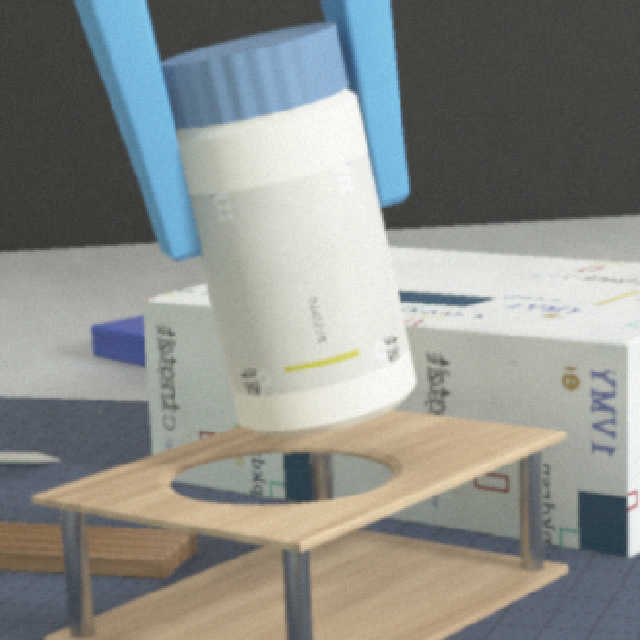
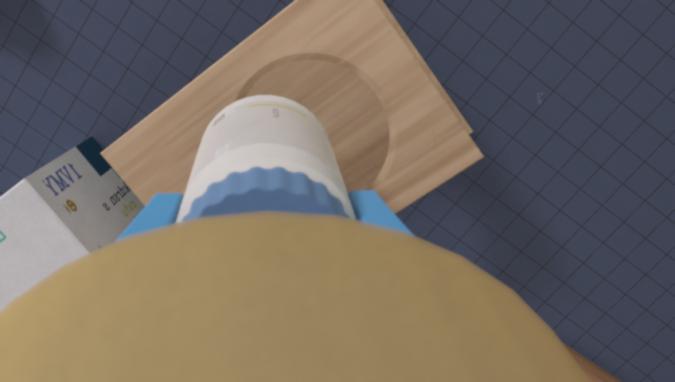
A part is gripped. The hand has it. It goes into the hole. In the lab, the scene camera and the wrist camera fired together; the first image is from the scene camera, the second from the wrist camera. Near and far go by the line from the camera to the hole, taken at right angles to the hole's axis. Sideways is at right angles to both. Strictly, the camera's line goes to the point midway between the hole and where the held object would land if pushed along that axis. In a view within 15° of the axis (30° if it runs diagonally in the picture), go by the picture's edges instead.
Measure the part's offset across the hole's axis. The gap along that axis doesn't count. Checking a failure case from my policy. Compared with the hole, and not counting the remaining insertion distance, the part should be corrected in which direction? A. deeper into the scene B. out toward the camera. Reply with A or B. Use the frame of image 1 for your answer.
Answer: B

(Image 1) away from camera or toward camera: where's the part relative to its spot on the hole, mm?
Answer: away from camera, 6.0 mm

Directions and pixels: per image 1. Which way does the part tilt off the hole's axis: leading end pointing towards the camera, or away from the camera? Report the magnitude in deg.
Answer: away, 2°

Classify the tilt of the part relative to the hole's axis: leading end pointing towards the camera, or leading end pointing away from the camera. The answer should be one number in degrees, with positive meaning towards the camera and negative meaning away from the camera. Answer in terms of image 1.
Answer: -2

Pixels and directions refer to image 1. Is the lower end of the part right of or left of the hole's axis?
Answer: right
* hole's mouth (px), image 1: [280, 472]
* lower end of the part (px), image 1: [328, 408]
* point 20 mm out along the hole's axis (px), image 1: [275, 373]
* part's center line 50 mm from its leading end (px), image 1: [273, 165]
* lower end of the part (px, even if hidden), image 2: [266, 158]
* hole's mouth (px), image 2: [311, 138]
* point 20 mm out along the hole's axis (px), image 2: [303, 158]
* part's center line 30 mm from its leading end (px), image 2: [266, 195]
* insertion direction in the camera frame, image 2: [0.10, -0.34, 0.94]
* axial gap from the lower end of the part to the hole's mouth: 11.1 mm
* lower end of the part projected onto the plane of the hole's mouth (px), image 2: [272, 147]
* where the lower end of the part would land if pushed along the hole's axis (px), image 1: [331, 462]
